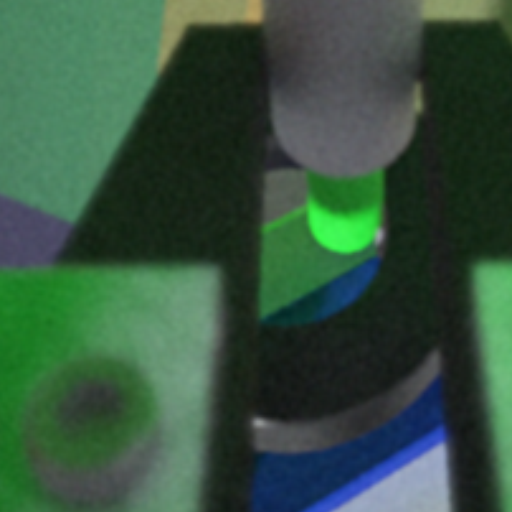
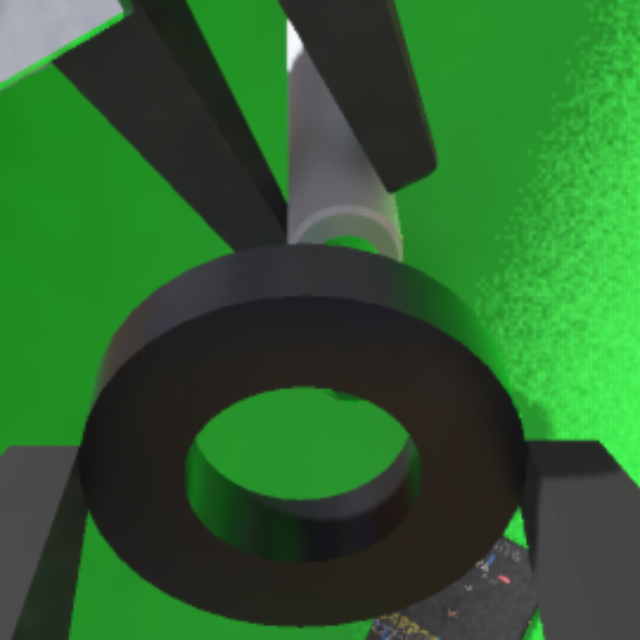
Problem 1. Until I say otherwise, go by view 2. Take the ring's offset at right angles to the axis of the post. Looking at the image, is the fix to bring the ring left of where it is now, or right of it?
The fix is to bring it right.
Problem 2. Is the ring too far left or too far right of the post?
left
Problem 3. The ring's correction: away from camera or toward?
Toward the camera.
